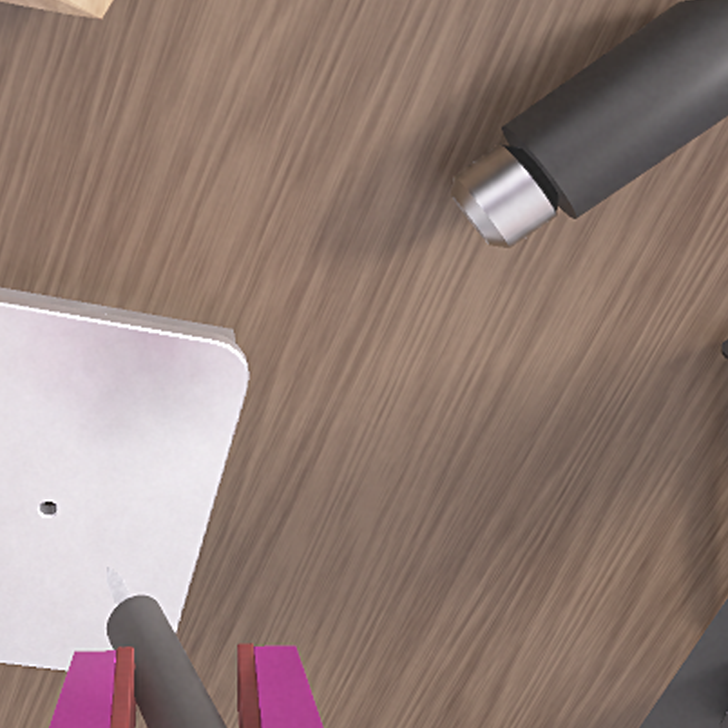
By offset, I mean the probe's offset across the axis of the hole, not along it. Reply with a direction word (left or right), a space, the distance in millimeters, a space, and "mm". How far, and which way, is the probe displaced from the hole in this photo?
right 12 mm

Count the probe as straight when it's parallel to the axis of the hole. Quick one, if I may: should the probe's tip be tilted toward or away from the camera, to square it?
Toward

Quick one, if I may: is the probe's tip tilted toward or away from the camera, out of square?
Away

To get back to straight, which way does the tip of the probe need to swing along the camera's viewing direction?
Toward the camera

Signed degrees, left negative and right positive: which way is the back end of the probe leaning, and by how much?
+18°

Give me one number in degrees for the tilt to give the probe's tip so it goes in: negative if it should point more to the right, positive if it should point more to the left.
-18°

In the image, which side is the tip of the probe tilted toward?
Left
